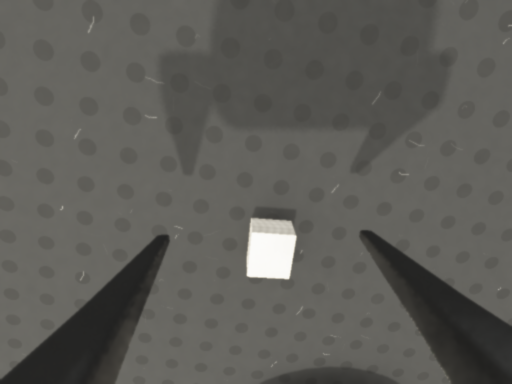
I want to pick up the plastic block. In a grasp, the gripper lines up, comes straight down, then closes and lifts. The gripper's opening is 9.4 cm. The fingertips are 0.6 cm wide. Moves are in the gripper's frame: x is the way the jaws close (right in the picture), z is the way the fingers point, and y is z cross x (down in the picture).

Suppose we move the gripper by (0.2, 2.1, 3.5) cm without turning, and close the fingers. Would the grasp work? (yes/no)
yes
